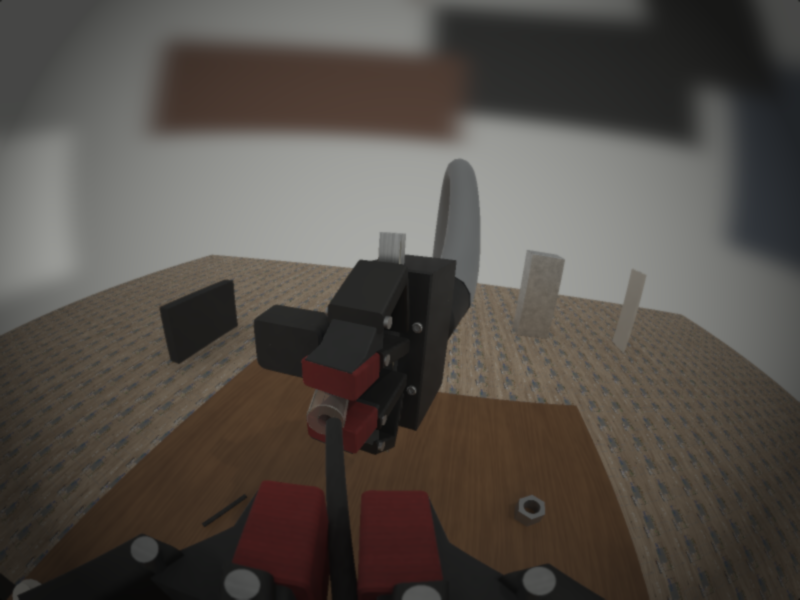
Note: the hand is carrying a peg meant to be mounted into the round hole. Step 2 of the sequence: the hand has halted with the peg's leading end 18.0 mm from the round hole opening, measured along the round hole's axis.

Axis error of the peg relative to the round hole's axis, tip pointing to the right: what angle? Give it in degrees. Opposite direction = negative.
-8

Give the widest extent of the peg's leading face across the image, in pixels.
16 px

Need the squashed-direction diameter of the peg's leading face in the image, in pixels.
12 px

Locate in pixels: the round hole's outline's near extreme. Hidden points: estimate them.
[326, 414]

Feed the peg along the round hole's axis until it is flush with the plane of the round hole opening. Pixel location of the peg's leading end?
[341, 389]

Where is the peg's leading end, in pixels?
[333, 423]

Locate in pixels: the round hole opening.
[325, 420]

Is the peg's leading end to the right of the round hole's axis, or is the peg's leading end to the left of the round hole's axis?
Right

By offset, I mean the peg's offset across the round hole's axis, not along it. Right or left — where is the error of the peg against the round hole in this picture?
Right

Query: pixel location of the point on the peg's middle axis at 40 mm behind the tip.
[341, 557]

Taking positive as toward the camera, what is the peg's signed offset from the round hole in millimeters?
+14.2 mm

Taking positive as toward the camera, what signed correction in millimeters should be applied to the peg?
-14.2 mm

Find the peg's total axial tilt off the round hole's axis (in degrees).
8°
